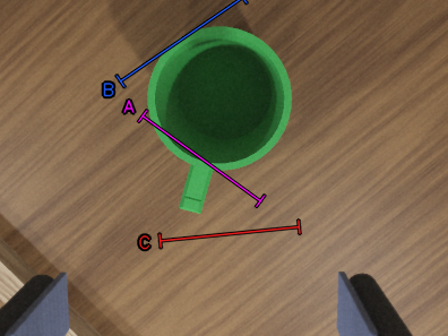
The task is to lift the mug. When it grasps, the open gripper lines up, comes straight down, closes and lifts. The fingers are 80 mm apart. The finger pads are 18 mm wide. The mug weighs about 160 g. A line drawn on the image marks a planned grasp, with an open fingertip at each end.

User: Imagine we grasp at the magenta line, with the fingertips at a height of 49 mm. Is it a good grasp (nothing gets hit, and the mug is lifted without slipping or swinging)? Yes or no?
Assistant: Yes
